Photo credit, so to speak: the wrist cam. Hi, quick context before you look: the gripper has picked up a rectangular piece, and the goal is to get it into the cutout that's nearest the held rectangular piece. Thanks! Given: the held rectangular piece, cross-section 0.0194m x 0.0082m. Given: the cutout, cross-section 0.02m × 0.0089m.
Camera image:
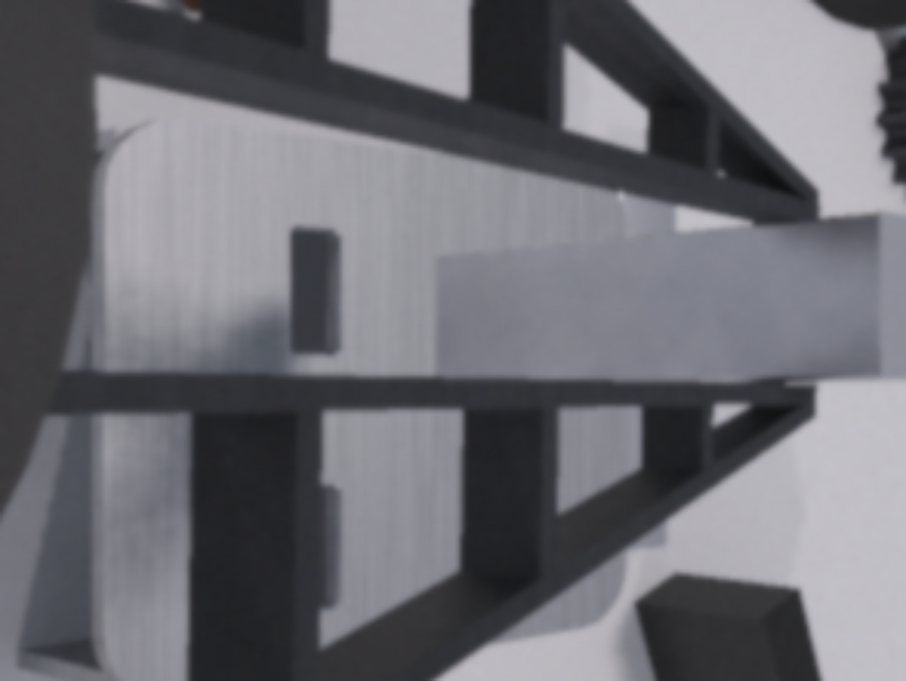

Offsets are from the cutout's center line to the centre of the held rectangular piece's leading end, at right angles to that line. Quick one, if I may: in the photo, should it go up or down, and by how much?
Up, 5 mm

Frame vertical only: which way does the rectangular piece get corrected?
Toward the top

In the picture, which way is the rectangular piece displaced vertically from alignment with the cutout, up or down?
Down

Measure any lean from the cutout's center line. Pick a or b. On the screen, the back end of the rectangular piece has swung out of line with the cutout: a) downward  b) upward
b

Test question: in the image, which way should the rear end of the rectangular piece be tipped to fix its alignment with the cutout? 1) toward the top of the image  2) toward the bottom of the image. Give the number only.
2
